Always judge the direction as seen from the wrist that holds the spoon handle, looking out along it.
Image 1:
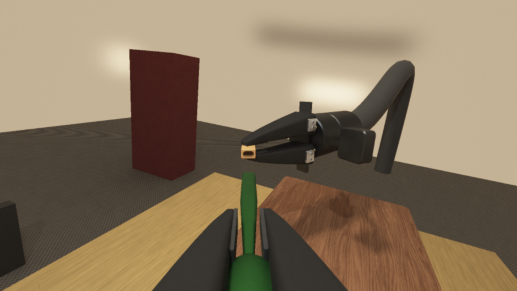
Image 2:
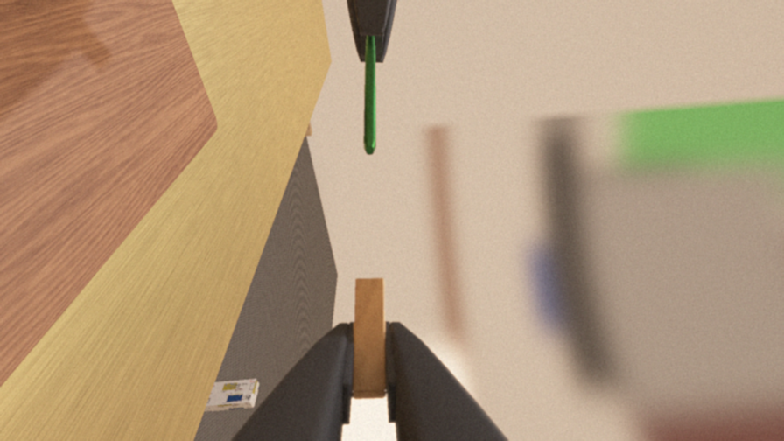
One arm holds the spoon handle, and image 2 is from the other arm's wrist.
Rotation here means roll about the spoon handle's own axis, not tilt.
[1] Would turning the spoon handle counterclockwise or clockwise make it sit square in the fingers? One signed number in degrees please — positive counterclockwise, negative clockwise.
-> 0
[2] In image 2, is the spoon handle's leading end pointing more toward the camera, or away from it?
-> toward
